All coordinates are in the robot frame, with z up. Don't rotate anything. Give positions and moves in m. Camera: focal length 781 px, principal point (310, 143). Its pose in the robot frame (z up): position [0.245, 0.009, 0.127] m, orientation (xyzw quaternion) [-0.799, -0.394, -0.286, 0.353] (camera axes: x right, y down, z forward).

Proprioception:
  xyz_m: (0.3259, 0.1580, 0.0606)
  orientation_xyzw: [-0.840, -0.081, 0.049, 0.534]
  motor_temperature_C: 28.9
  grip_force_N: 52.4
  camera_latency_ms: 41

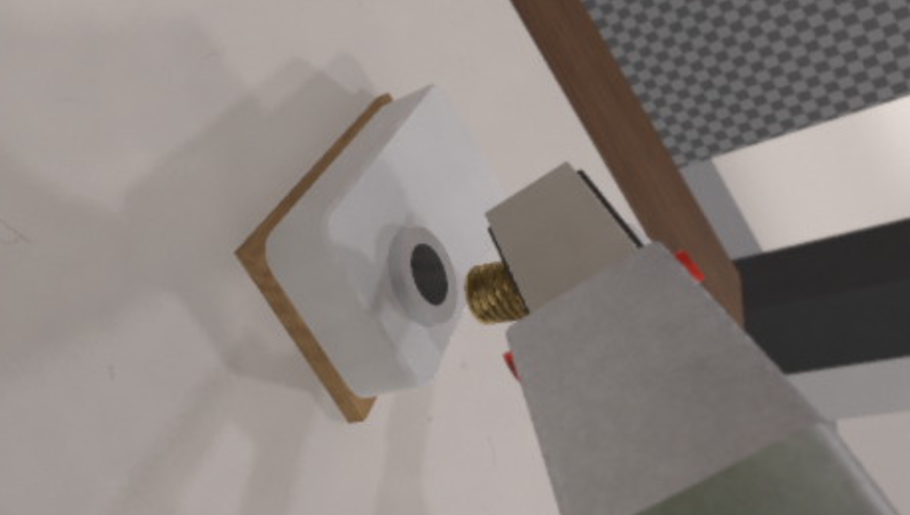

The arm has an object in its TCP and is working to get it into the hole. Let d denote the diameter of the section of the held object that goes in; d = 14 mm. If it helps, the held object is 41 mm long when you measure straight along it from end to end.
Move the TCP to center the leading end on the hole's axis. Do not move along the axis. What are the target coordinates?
(0.3189, 0.1614, 0.0606)
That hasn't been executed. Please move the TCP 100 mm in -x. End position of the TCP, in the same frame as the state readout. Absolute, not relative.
(0.2259, 0.1580, 0.0606)
